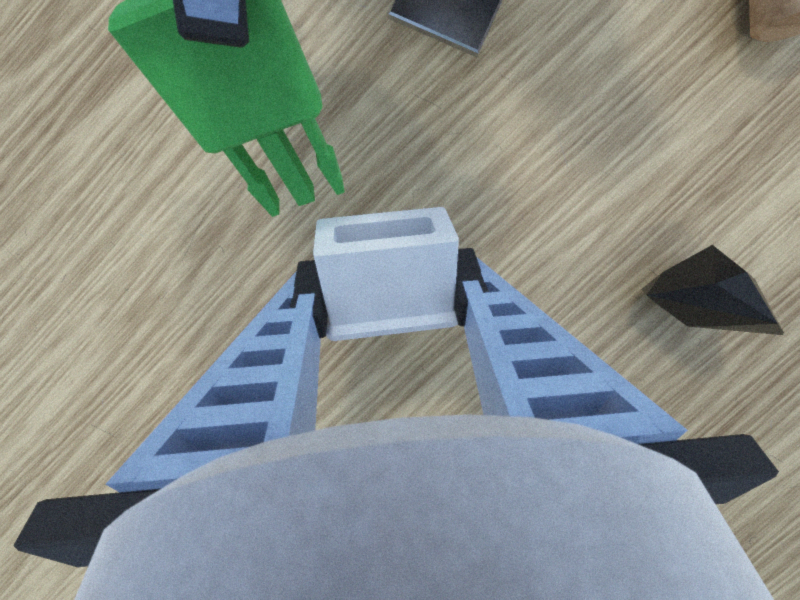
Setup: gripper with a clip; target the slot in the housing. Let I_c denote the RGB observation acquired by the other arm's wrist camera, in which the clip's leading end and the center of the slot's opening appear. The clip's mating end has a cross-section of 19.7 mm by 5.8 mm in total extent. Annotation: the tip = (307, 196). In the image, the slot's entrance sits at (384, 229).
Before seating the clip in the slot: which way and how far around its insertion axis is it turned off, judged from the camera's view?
counterclockwise 2°

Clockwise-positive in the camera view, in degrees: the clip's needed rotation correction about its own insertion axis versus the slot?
2°

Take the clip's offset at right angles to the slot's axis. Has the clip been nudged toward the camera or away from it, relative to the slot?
Away from it

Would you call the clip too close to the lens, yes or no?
No

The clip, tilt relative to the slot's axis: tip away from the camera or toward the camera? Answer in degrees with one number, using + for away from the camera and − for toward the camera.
15

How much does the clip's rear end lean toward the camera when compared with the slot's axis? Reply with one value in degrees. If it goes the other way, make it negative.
15

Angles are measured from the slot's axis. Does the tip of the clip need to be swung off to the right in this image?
No.

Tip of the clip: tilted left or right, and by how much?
Right by 14°

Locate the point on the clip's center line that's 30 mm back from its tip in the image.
(225, 58)

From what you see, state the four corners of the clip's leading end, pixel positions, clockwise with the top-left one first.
(271, 200), (342, 176), (344, 192), (271, 217)

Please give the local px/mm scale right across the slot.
4.7

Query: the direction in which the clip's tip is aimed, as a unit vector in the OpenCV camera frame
[0.23, 0.51, 0.83]

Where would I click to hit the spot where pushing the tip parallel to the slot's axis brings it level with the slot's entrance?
(309, 208)

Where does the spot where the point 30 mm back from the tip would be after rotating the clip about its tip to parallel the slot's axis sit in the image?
(271, 36)

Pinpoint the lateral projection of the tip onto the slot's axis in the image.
(382, 217)

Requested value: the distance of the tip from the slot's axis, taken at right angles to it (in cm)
2.1 cm
